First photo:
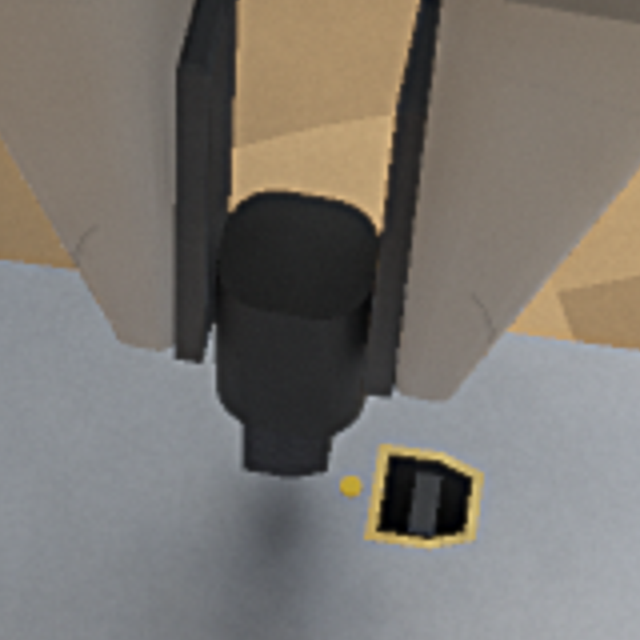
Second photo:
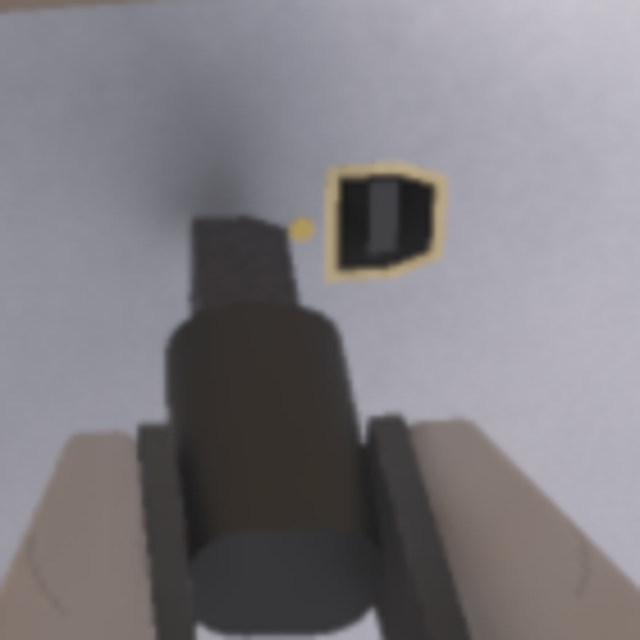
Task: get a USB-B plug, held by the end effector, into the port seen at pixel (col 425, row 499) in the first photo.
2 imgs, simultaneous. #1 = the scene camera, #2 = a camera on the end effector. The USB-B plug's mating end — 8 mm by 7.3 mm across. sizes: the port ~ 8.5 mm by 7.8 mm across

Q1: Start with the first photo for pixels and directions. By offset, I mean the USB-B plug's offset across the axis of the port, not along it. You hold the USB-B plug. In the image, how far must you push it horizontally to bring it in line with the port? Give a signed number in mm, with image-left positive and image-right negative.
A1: -12 mm
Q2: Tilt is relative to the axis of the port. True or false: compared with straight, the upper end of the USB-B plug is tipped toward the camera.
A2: True
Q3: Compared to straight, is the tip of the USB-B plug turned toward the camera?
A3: No
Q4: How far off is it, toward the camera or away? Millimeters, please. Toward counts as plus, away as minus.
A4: -1 mm
